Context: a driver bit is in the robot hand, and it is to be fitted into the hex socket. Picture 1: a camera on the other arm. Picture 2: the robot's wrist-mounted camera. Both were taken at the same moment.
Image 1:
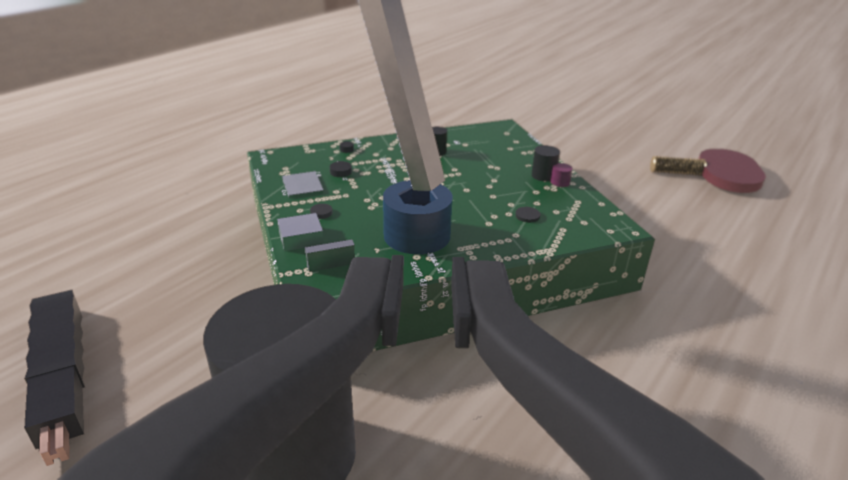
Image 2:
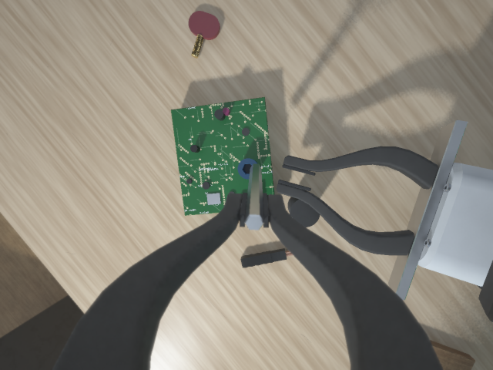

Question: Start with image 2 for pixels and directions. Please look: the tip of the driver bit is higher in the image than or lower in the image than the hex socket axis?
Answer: higher
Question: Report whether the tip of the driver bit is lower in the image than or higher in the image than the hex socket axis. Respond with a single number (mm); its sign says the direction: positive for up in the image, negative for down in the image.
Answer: 0.6
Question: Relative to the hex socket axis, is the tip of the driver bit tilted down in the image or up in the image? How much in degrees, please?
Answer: 15° up
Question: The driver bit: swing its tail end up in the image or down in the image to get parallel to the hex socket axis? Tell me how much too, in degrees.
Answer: 15° up
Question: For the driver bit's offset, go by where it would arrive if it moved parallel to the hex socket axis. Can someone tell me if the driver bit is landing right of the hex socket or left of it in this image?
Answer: It's landing right of it.
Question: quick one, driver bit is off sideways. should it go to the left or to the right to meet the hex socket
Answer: to the left
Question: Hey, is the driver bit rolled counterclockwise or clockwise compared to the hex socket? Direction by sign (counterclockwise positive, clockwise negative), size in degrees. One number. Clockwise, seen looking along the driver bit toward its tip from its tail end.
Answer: -8
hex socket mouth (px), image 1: [417, 196]
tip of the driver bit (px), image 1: [427, 181]
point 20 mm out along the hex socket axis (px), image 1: [419, 113]
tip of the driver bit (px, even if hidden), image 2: [255, 168]
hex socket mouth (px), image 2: [248, 168]
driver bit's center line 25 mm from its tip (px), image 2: [255, 178]
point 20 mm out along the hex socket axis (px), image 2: [244, 169]
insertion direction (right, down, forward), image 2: [0.09, -0.09, 0.99]
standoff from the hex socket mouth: 7.0 mm
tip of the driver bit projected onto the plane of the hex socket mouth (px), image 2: [256, 168]
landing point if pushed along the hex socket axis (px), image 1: [426, 210]
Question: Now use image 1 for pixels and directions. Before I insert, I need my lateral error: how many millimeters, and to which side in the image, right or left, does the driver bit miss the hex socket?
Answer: 2.1 mm, right
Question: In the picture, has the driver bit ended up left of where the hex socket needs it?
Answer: No
